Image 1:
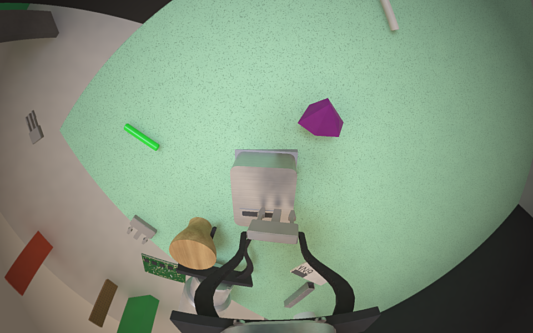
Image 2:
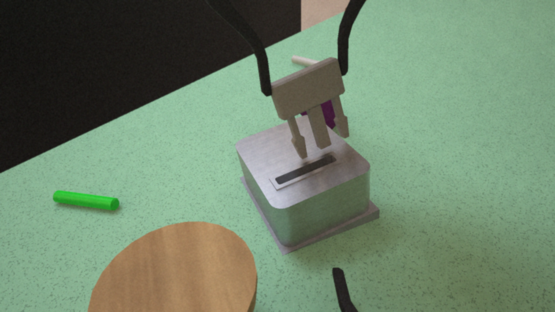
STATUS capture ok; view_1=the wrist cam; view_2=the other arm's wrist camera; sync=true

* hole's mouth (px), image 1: (260, 214)
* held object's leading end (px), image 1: (277, 211)
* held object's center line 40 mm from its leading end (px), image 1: (272, 235)
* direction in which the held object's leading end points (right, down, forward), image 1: [0.14, -0.25, 0.96]
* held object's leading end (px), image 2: (324, 146)
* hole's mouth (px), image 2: (306, 169)
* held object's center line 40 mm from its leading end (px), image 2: (304, 77)
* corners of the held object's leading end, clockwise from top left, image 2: (298, 156), (345, 133), (349, 136), (302, 159)
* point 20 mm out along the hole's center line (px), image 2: (301, 138)
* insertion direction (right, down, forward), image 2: [0.16, 0.78, 0.61]
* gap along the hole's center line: 3 mm
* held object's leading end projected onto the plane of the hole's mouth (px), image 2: (324, 150)
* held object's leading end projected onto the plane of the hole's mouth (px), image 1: (277, 209)
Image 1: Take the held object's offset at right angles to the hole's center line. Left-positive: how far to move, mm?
16 mm
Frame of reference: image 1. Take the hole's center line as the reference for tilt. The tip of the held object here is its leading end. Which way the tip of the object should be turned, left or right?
It should be turned to the left.
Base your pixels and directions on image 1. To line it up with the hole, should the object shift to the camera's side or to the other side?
the other side
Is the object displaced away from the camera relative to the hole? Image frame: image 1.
No
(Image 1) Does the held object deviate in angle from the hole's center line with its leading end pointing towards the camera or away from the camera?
away
